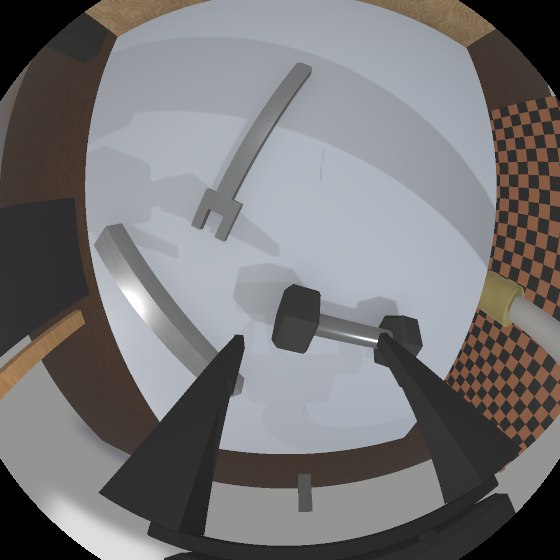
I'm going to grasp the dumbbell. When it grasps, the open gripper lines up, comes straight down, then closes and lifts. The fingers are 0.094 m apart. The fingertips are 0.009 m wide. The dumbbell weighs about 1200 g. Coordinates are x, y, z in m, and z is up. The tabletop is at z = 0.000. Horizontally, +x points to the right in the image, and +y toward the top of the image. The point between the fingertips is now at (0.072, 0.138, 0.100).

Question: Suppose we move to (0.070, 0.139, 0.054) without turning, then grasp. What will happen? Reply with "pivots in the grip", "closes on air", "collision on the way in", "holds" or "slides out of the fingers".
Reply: slides out of the fingers

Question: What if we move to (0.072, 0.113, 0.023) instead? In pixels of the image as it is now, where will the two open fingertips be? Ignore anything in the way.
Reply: (258, 317) and (346, 317)

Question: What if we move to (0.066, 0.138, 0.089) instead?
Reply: (239, 332) and (366, 331)

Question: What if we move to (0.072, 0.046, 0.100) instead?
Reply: (254, 416) and (352, 413)

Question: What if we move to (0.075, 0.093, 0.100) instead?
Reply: (253, 385) and (367, 382)
